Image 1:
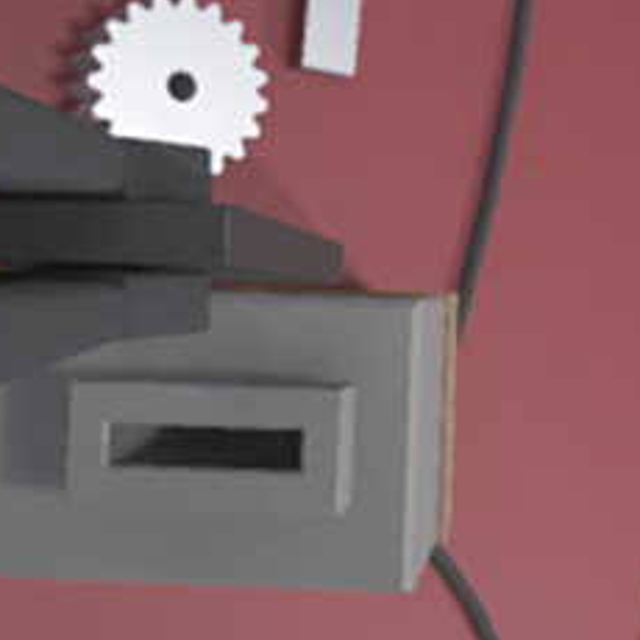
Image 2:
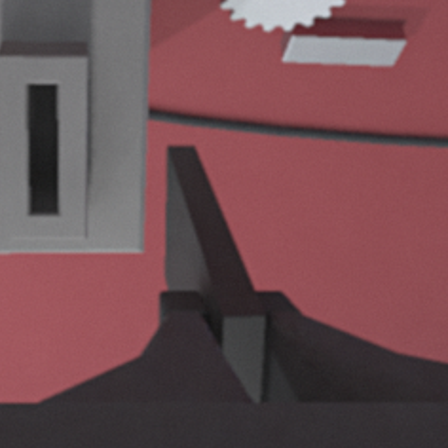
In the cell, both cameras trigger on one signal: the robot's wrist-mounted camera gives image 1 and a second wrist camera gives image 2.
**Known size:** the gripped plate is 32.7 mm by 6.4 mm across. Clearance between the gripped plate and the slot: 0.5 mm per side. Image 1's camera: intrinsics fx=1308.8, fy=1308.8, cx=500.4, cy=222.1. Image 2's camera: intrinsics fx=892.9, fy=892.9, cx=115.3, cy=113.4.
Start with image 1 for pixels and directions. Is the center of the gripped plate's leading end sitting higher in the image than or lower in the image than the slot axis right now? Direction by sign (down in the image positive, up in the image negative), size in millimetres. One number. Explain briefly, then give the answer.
Tip at (242, 262), slot at (202, 447)
Gap along the axis ≈ 15.4 mm
Pushed straight in, it lands at (263, 264)
Its miss has a component of 182.9 px up in the image
Scale that way ≈ 5.83 px/mm
Offset = 182.9 / 5.83 = 31.4 mm
Answer: -31.4
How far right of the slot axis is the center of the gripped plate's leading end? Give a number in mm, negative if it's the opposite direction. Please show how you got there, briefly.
Tip at (242, 262), slot at (202, 447)
Gap along the axis ≈ 15.4 mm
Pushed straight in, it lands at (263, 264)
Its miss has a component of 58.0 px right
Scale that way ≈ 5.76 px/mm
Offset = 58.0 / 5.76 = 10.1 mm
Answer: 10.1
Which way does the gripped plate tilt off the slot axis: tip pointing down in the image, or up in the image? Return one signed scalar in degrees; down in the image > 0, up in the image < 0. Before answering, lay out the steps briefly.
Tip at (242, 262)
50 mm back along its center line: (145, 244)
If it were straight, that would be at (148, 251)
The difference has a component of 6.9 px up in the image
At about 8.12 px/mm, that's 6.9 / 8.12 = 0.8 mm
Its back end leans asin(0.8 / 50) = 1° that way, so its tip points down in the image
Answer: 1
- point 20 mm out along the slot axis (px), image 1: (169, 462)
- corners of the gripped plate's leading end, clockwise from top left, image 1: (143, 241), (343, 243), (342, 283), (141, 280)
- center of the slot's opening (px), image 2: (43, 151)
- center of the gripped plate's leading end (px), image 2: (179, 211)
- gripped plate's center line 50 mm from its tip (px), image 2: (214, 327)
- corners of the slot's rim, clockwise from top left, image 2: (27, 84), (58, 84), (58, 214), (29, 214)
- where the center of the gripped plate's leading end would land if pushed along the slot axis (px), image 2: (172, 185)
